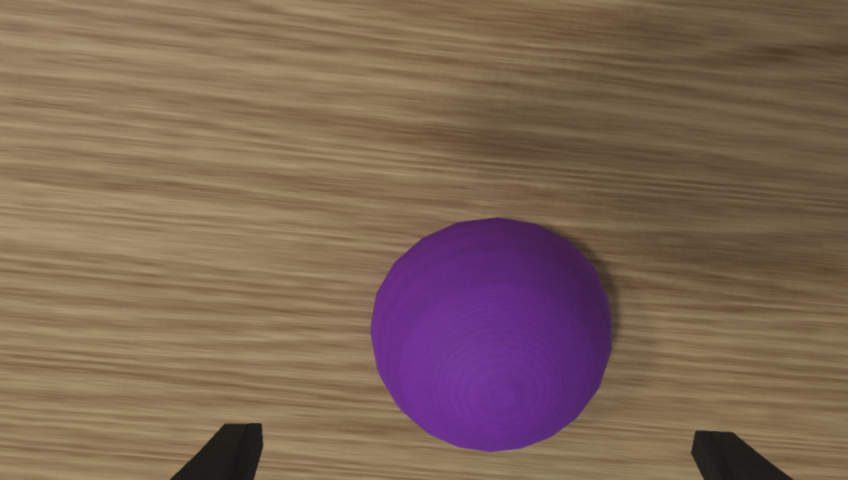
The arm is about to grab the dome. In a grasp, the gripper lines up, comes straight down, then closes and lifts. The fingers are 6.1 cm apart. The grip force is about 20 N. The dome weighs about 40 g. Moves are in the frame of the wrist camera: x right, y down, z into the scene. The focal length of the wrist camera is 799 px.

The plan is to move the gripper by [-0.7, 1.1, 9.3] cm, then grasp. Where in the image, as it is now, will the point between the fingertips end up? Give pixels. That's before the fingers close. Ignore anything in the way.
[426, 389]

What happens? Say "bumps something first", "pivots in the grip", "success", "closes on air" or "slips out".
bumps something first

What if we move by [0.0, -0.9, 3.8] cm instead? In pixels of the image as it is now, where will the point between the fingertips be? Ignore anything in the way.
[464, 340]

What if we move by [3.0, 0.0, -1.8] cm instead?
[739, 473]

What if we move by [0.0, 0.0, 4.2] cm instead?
[463, 384]

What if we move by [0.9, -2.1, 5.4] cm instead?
[504, 272]
